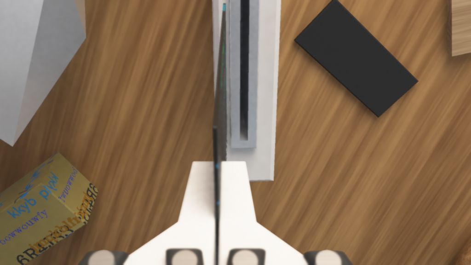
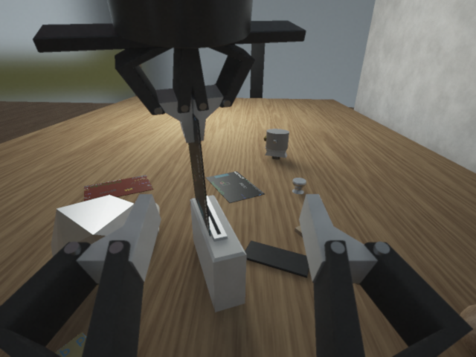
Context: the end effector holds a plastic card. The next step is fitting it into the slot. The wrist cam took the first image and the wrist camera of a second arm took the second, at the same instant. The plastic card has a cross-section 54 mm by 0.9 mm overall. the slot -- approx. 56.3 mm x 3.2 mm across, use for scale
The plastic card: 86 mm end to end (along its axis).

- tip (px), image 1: (225, 77)
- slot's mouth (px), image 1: (244, 72)
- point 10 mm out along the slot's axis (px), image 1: (246, 82)
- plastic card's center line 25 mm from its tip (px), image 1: (223, 108)
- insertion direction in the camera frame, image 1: [-0.06, -0.46, 0.89]
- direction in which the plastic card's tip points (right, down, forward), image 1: [0.00, -0.49, 0.87]
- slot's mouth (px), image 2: (210, 214)
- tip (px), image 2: (202, 215)
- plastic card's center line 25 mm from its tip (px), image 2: (199, 189)
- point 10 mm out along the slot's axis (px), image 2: (209, 204)
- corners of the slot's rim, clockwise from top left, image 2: (201, 198), (204, 198), (221, 234), (217, 235)
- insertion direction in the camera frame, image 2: [-0.01, 0.90, 0.43]
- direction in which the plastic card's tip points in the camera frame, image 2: [0.03, 0.88, 0.48]
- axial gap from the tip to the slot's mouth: 0.12 cm
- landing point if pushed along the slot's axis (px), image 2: (202, 216)
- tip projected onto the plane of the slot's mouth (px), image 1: (225, 76)
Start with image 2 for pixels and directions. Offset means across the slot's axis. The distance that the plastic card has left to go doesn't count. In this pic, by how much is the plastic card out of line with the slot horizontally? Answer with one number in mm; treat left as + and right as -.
+6.6 mm
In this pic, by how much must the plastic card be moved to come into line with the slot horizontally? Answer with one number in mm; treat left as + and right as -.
-6.6 mm
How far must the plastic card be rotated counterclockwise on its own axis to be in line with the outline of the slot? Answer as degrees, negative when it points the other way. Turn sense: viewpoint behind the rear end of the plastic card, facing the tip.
0
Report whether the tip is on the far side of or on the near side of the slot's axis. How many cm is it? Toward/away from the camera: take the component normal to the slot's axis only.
0.28 cm to the near side
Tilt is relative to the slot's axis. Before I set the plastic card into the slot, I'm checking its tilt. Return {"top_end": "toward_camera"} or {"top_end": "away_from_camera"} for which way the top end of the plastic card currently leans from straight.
{"top_end": "toward_camera"}
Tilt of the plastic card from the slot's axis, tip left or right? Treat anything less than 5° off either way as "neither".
neither
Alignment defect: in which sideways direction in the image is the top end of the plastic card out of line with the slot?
Left
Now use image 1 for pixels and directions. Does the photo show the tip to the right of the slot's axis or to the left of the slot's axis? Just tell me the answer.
left
